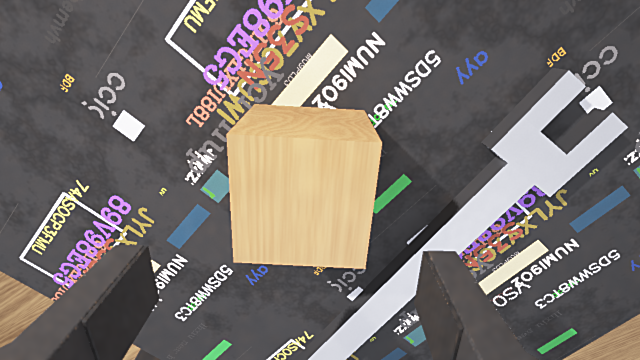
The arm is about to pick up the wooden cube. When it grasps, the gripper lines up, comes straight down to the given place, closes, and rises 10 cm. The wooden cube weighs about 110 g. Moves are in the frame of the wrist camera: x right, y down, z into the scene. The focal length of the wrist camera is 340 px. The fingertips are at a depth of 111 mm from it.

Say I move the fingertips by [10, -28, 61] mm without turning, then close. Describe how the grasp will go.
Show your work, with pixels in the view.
Open fingertips: [233, 184] and [403, 187]
Their height above the table: 19 mm
Way in: clear.
The fingers overlap it by 38 mm from their tips.
Width at the pads: 56 mm
Once gripped, the pads press on it head-on.
Weight: about 110 g
Center of mass: [305, 179], 8 mm horizontally from the middle of where it's gripped
The pads can hold that.
Answer: It's held firmly, and lifts cleanly.
